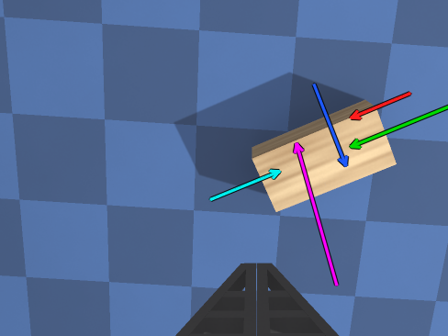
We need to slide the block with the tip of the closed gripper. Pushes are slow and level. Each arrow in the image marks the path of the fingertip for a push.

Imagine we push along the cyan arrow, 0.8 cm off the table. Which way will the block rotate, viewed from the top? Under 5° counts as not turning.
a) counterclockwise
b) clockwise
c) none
c
